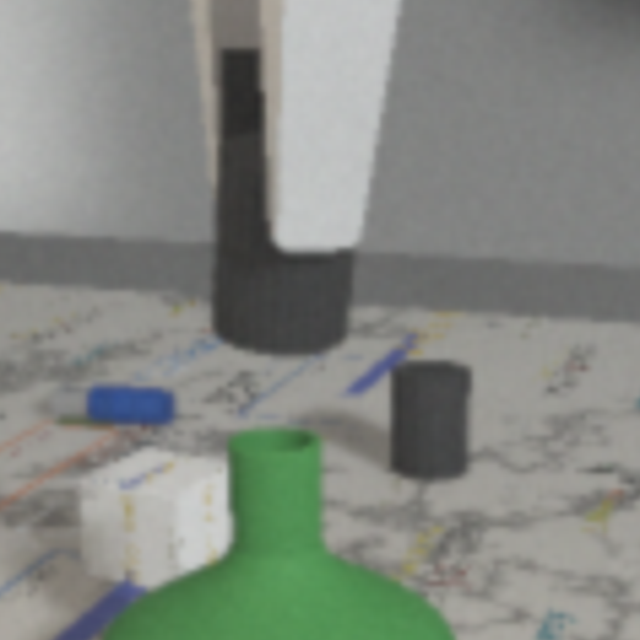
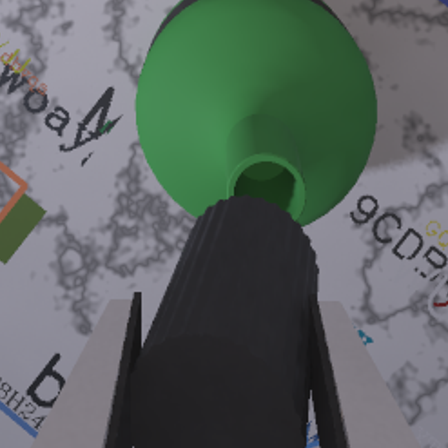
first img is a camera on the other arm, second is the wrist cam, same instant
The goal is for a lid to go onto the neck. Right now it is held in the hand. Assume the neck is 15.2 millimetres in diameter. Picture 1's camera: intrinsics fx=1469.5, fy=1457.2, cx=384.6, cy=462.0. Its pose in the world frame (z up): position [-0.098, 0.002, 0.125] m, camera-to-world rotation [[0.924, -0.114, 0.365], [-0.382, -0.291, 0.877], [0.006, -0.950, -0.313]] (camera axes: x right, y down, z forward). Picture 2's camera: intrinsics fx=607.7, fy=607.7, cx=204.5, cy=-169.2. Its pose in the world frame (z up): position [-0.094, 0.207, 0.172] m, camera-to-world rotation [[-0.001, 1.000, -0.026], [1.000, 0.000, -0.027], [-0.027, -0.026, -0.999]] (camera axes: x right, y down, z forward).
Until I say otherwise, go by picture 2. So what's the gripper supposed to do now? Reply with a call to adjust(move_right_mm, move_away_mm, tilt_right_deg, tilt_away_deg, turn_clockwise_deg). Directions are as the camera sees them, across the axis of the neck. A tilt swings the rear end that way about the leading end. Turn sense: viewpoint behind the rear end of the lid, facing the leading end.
adjust(3.8, 0.5, 12, 1, 0)
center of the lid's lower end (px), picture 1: [280, 328]
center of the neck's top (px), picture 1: [274, 439]
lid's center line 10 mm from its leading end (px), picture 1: [283, 268]
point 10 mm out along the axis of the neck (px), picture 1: [273, 379]
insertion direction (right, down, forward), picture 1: [-0.01, 0.95, 0.31]
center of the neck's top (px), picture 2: [266, 194]
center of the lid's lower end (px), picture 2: [251, 263]
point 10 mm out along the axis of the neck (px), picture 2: [271, 227]
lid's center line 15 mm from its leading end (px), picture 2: [233, 337]
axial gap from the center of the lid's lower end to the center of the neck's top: 19.1 mm
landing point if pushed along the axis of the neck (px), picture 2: [246, 193]
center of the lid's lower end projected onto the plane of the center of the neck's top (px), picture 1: [282, 446]
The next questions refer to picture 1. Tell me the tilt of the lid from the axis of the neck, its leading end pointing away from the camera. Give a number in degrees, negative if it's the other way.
11
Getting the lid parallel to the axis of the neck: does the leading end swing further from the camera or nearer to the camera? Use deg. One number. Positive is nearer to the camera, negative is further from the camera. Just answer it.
11
